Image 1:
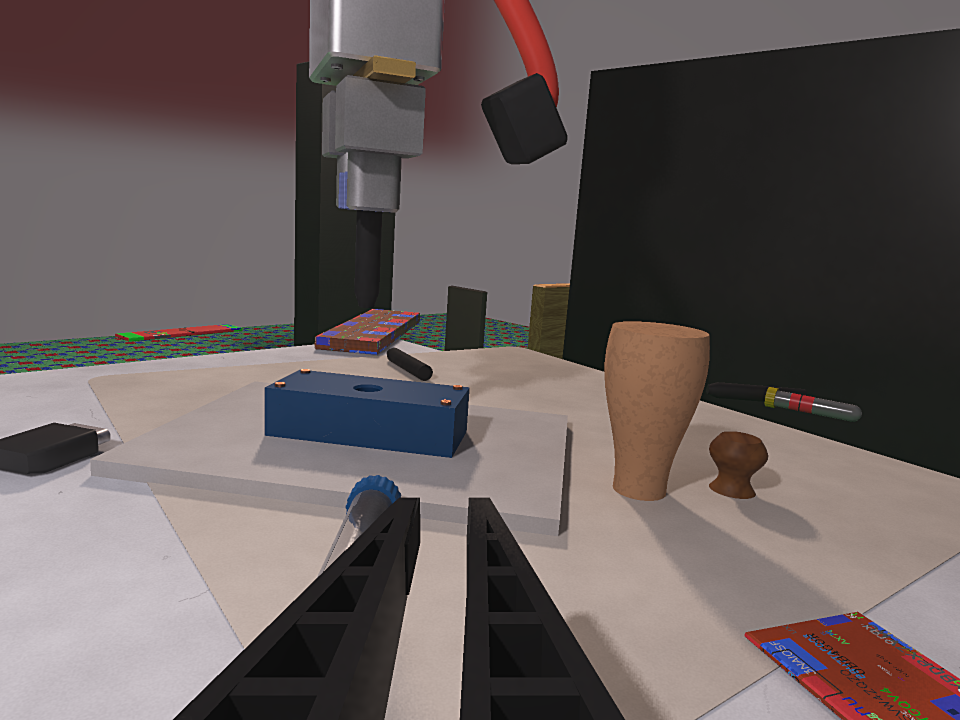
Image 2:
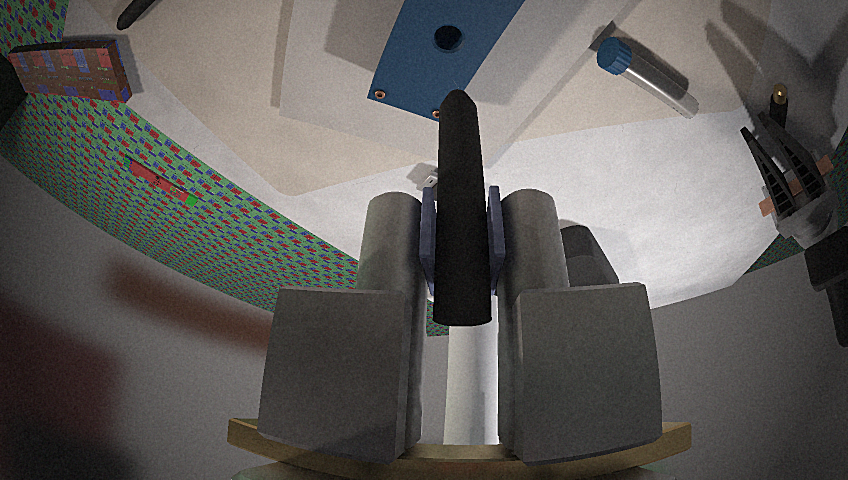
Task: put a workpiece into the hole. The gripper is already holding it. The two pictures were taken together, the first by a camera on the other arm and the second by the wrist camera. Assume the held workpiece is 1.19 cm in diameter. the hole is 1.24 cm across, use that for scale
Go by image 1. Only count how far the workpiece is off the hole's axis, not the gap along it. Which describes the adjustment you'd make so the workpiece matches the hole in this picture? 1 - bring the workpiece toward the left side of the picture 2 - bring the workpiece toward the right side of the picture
2
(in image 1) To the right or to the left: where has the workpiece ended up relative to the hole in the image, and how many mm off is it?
To the left, 2.1 mm
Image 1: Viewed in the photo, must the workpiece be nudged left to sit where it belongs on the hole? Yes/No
No
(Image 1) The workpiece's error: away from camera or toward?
Toward the camera.
